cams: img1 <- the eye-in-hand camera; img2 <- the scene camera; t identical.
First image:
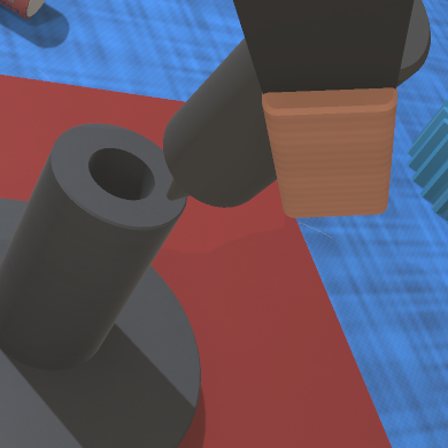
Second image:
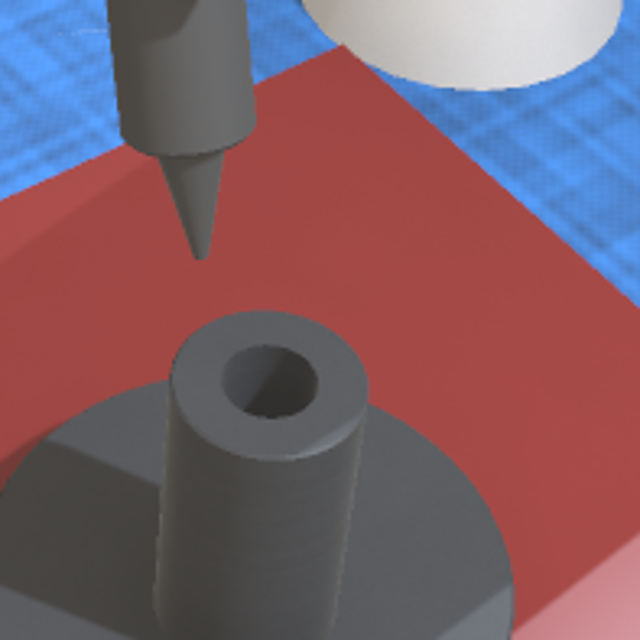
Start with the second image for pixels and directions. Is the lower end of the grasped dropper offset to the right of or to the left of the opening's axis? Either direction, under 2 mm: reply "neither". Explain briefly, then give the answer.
Bottom at [201, 256], opening at [269, 381]
Gap along the axis ≈ 11.4 mm
Pushed straight in, it lands at [196, 315]
Its miss has a component of 78.9 px to the left
Scale that way ≈ 7.51 px/mm
Offset = 78.9 / 7.51 = 10.5 mm
Answer: Left

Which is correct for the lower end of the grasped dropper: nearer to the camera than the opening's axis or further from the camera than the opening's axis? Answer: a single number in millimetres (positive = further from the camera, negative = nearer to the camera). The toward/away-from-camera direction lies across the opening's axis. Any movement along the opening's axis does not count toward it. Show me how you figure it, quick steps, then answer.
The second image: bottom at [201, 256], opening at [269, 381]
The first image: bottom at [171, 195], opening at [122, 173]
Let g be the gap along the axis, d the offset away from the second image's camera, and s the offset to the right in the second image
s ≈ -10.5 mm
In the second image it looks 15.3 mm out along the axis: 0.67 g + 0.74 d + 0.02 s = 15.3
In the first image it looks 0.7 mm out along the axis: 0.75 g - 0.66 d + 0.09 s = 0.7
Solving: g = 11.5 mm, d = 10.6 mm
Answer: 10.6

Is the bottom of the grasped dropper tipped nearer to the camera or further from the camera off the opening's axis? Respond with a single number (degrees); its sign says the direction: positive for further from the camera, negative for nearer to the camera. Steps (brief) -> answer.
Bottom at [201, 256]
30 mm back along its center line: [180, 45]
If it were straight, that would be at [214, 86]
The difference has a component of 50.8 px further from the camera
At about 5.29 px/mm, that's 50.8 / 5.29 = 9.6 mm
Its back end leans asin(9.6 / 30) = 19° that way, so its bottom points nearer to the camera
Answer: -19
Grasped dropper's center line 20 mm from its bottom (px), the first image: [219, 151]
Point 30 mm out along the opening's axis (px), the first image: [185, 54]
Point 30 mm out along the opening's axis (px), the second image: [287, 220]
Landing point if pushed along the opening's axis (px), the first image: [147, 236]

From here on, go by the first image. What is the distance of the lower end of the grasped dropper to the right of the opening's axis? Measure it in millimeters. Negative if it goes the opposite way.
9.4

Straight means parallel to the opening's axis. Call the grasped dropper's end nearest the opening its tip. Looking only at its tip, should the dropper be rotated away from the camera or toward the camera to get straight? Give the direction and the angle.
Toward the camera, 20°

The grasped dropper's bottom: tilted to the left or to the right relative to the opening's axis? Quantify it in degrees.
8° left
